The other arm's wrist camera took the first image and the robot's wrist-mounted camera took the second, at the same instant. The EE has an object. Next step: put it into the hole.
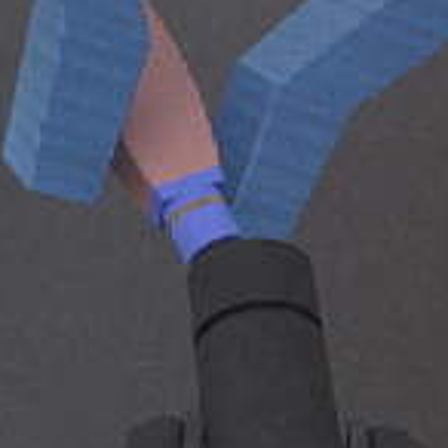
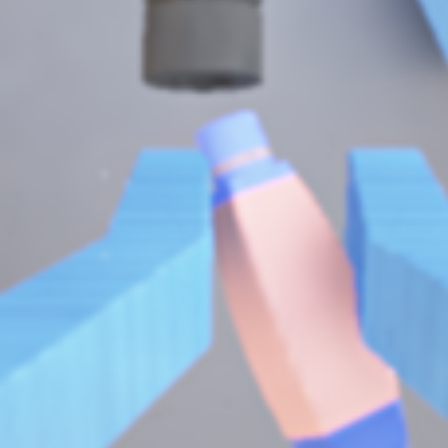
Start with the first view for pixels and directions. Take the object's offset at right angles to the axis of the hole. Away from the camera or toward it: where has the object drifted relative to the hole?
Away from it
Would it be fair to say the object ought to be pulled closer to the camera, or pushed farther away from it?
pulled
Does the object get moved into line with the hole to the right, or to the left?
right
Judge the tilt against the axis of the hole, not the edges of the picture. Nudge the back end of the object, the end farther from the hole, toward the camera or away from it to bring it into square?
Away from it
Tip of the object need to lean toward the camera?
Yes
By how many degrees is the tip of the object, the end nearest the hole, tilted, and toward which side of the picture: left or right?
19° to the right
